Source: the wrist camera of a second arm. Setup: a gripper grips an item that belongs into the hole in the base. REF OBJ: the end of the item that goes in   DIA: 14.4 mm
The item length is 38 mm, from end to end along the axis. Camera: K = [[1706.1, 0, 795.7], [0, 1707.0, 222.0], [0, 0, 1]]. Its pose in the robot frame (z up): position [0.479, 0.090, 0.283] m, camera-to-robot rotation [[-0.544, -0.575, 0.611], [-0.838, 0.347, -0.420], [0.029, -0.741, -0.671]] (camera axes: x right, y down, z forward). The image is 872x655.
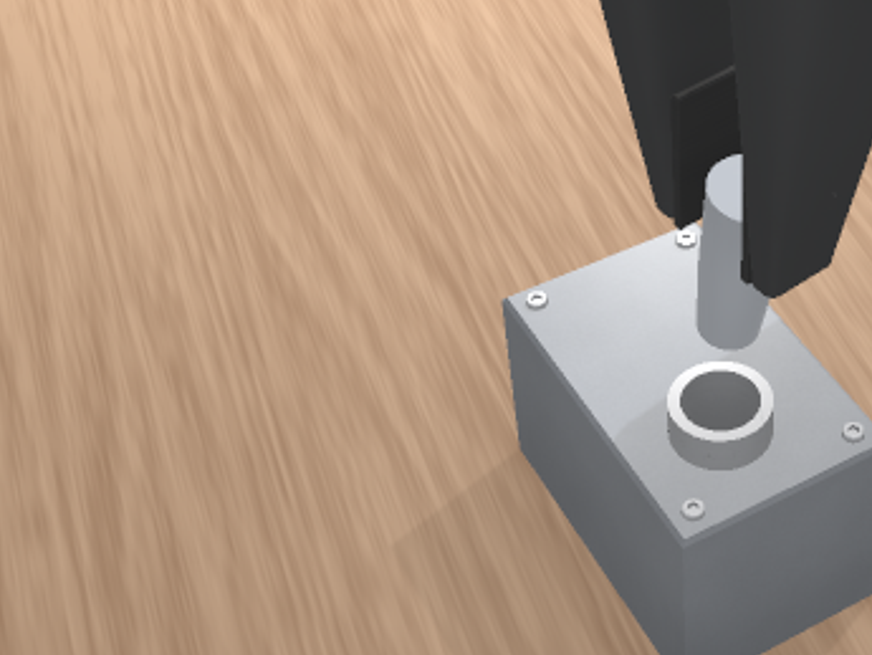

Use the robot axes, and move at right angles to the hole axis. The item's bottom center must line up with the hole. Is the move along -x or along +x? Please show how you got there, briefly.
Move right ≈ -1.4 mm, along [-0.52, -0.85, 0.00]
Move farther from the camera ≈ -2.1 mm, along [0.85, -0.52, 0.00]
x: -1.4 × -0.52 + -2.1 × 0.85 = -1.1 mm
Answer: -x
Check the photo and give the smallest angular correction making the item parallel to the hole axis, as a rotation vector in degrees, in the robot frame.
[-1, 10, 0]
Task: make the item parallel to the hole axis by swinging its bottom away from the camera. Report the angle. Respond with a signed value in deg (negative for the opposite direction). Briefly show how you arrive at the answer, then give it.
If it were straight, the item would be seen about 44° from end-on
It's seen about 37° from end-on
Its top leans 44 - 37 = 7° closer to the camera, so its bottom points farther from the camera
Answer: -7
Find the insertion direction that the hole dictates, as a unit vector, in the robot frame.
[0.00, 0.00, -1.00]
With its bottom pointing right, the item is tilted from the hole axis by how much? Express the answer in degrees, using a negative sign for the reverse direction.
-6
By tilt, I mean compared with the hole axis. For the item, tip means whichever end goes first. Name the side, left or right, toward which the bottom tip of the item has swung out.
left
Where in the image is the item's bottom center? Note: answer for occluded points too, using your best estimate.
(728, 324)
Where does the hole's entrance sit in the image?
(720, 400)
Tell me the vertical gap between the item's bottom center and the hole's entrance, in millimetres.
18.3
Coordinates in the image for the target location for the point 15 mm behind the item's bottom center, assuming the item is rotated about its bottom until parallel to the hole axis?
(728, 264)
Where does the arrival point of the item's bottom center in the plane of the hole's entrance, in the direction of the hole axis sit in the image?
(728, 391)
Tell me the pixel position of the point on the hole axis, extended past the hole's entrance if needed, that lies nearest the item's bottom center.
(720, 332)
